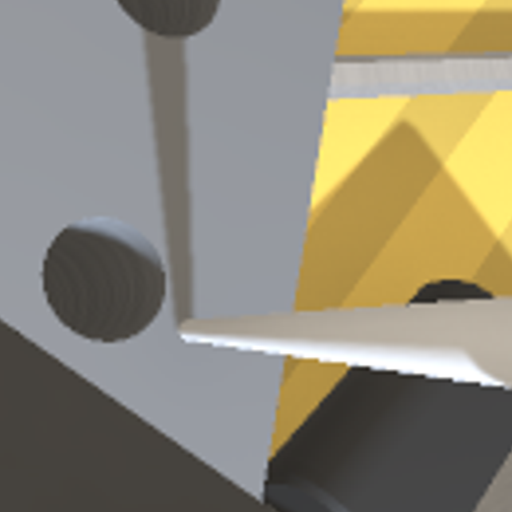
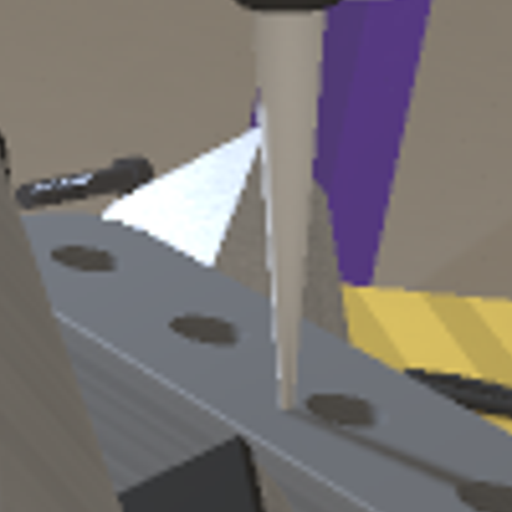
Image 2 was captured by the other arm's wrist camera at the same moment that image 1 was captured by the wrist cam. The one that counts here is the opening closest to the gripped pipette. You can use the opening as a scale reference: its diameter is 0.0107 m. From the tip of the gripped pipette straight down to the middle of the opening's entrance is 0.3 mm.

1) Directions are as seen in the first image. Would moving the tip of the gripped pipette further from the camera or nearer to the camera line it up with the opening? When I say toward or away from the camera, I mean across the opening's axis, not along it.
nearer
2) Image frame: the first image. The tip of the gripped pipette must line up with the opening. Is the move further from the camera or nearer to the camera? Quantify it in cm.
nearer, 0.59 cm
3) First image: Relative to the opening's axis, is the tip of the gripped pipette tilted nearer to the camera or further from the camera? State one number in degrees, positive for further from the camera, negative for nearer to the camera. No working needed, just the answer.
-7
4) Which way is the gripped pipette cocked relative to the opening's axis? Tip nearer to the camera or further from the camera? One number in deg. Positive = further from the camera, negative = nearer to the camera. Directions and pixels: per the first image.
-7
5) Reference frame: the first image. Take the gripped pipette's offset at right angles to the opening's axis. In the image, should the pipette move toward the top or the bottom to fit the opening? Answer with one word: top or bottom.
top
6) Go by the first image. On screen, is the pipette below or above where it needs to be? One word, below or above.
below
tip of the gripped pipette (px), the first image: (187, 329)
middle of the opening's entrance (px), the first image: (105, 279)
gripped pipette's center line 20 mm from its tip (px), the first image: (347, 335)
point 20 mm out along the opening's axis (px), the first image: (231, 248)
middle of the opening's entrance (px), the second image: (345, 410)
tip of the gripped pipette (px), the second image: (286, 406)
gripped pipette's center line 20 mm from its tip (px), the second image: (287, 259)
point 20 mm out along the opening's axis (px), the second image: (376, 263)
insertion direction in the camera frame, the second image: [-0.12, 0.92, 0.38]
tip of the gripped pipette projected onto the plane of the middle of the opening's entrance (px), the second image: (286, 408)
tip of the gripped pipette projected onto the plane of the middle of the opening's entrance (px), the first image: (185, 330)
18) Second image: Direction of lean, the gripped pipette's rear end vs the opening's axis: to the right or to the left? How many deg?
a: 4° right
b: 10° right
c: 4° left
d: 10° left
d
